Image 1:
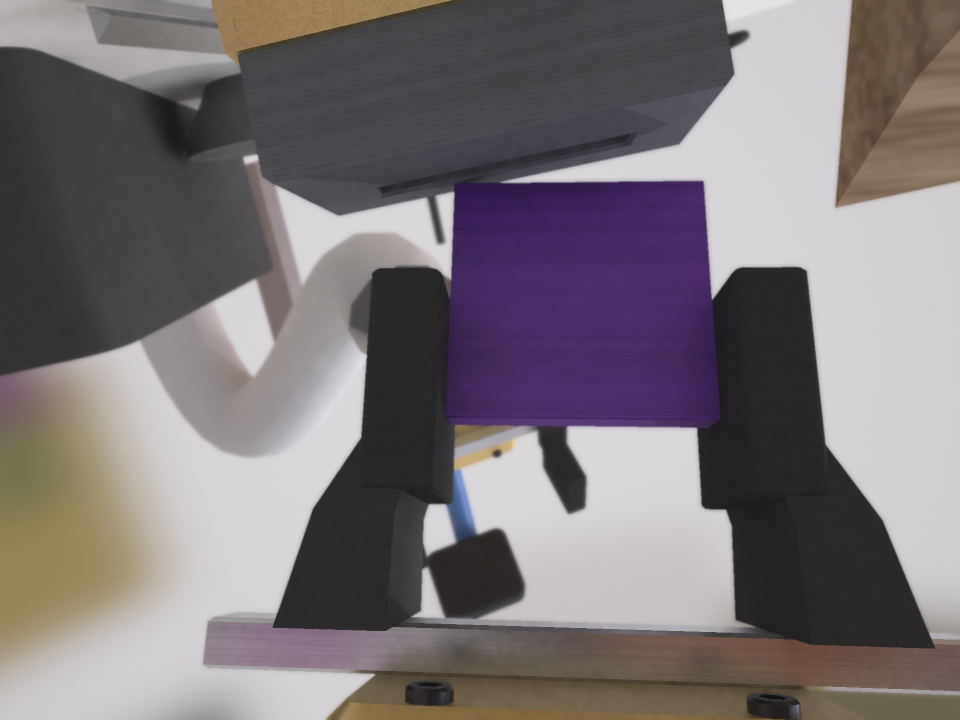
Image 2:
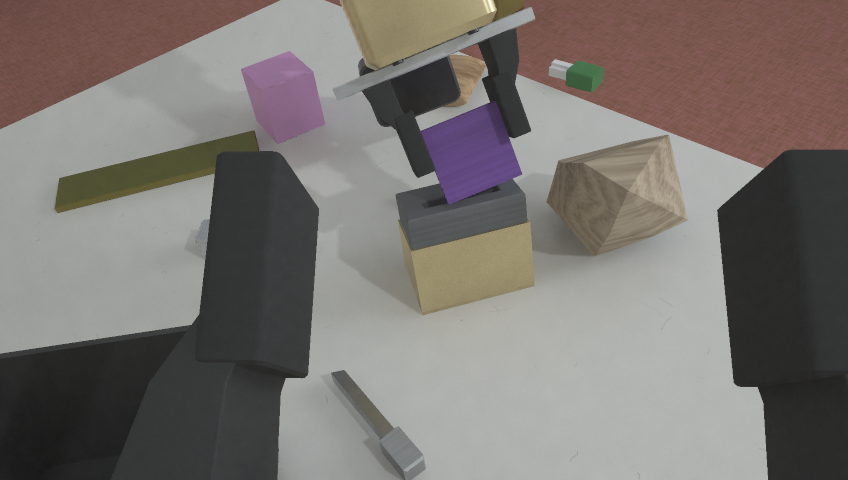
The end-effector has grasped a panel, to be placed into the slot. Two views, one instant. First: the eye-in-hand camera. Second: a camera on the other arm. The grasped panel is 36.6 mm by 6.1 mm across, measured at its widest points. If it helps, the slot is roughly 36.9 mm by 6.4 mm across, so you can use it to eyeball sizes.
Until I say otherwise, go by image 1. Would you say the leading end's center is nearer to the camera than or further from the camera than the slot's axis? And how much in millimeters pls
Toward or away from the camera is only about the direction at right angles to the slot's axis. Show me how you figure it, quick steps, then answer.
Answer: Image 1: leading end at (576, 191), slot at (501, 167)
Image 2: leading end at (484, 188), slot at (460, 196)
Let g be the gap along the axis, d the offset away from image 1's camera, and s the offset to the right in image 1
s ≈ 10.1 mm
In image 1 it looks 5.7 mm out along the axis: 0.98 g + 0.21 d - 0.01 s = 5.7
In image 2 it looks 1.9 mm out along the axis: 0.88 g - 0.46 d + 0.12 s = 1.9
Solving: g = 4.4 mm, d = 7.0 mm
Answer: further, 7.0 mm
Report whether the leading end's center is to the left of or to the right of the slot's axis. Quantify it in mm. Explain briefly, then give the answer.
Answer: Leading end at (576, 191), slot at (501, 167)
Gap along the axis ≈ 4.4 mm
Pushed straight in, it lands at (570, 162)
Its miss has a component of 69.0 px to the right
Scale that way ≈ 6.84 px/mm
Offset = 69.0 / 6.84 = 10.1 mm
Answer: right, 10.1 mm
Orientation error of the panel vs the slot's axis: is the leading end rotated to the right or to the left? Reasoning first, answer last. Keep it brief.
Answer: Leading end at (576, 191)
30 mm back along its center line: (579, 383)
If it were straight, that would be at (611, 384)
The difference has a component of 33.2 px to the left
At about 6.88 px/mm, that's 33.2 / 6.88 = 4.8 mm
Its rear end leans asin(4.8 / 30) = 9° that way, so its leading end points to the right
Answer: right
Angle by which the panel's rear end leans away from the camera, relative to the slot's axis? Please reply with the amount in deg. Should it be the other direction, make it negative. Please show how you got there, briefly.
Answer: If it were straight, the panel would be seen about 81° from end-on
It's seen about 61° from end-on
Its rear end leans 81 - 61 = 20° nearer to the camera, so its leading end points further from the camera
Answer: -20
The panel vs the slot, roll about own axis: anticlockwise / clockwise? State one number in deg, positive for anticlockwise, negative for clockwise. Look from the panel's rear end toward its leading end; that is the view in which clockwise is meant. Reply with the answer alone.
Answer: -3
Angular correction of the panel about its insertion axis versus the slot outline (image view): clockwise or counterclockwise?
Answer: counterclockwise
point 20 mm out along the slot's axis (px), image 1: (527, 304)
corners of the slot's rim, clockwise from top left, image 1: (372, 189), (633, 133), (627, 145), (382, 196)
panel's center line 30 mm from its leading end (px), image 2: (461, 128)
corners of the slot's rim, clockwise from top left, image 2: (421, 202), (495, 184), (499, 190), (424, 208)
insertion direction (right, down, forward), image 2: [0.14, 0.84, 0.53]
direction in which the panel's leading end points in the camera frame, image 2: [0.37, 0.90, 0.24]
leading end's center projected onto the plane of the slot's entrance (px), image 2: (485, 197)
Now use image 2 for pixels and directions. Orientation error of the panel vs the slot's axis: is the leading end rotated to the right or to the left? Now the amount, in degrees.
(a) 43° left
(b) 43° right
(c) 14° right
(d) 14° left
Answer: c
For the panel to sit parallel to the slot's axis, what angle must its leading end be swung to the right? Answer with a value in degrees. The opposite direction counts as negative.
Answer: -14
